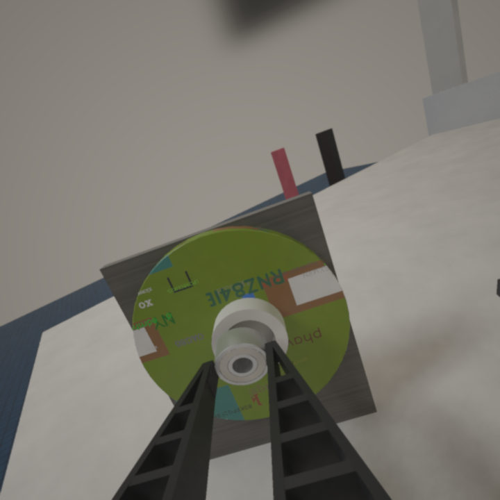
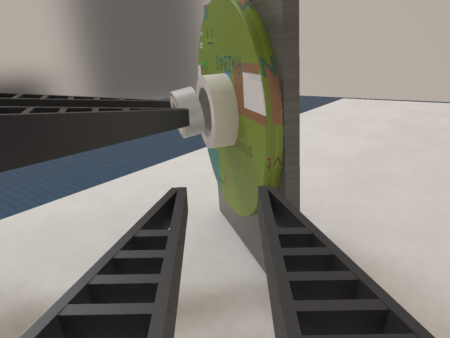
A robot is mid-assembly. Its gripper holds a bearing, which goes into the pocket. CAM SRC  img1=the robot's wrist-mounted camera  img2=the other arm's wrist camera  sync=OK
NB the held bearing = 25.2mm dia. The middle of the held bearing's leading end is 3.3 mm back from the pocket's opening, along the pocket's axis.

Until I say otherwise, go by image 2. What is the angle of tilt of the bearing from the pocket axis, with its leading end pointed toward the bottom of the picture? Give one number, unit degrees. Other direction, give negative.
-8.9
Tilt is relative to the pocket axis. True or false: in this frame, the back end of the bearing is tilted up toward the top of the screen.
False
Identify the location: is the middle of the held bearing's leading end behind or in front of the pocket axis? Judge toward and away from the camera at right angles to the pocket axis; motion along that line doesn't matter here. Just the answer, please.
Behind
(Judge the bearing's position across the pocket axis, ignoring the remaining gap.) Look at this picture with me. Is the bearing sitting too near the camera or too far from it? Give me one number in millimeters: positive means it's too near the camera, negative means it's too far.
-3.9 mm
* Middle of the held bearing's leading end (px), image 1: (241, 348)
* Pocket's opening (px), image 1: (249, 343)
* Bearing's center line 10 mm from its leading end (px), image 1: (242, 363)
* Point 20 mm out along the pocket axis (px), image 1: (250, 370)
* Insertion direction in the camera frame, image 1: [-0.01, -0.30, 0.96]
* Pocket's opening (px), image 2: (204, 112)
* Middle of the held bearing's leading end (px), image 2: (196, 109)
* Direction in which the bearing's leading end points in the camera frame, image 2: [0.92, -0.31, 0.23]
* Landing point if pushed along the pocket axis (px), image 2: (202, 109)
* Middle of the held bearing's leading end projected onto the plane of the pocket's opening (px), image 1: (241, 344)
